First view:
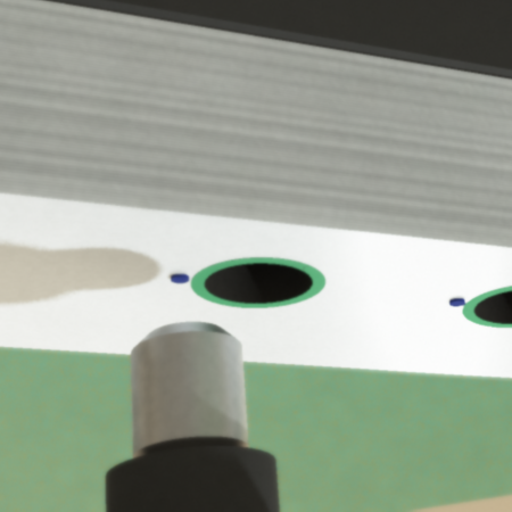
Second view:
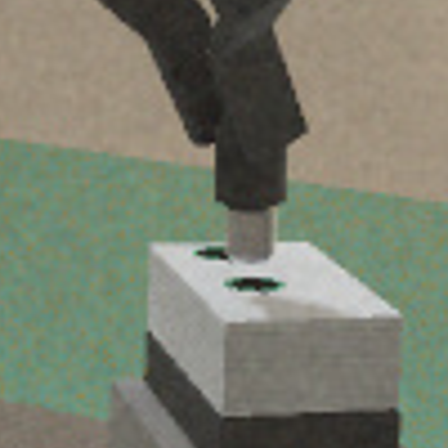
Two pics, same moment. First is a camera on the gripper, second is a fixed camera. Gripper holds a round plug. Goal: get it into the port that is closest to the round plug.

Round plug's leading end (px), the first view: [186, 335]
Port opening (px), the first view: [258, 283]
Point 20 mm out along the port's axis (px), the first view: [259, 462]
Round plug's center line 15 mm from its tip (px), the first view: [192, 479]
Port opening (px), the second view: [254, 284]
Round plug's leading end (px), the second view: [250, 260]
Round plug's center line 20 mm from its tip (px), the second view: [250, 176]
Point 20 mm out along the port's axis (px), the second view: [257, 202]
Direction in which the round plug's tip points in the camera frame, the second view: [-0.01, 0.99, 0.15]
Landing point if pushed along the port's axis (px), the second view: [249, 293]
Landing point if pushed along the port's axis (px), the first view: [188, 264]
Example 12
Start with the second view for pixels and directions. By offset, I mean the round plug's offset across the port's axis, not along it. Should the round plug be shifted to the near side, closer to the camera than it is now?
No
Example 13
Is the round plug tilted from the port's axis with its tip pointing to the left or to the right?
Right
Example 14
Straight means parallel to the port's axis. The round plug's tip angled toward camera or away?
toward
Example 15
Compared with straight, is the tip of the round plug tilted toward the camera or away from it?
The tip is tilted 3° toward the camera.
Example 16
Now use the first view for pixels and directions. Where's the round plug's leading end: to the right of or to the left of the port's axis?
Left
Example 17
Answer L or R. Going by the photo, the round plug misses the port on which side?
L
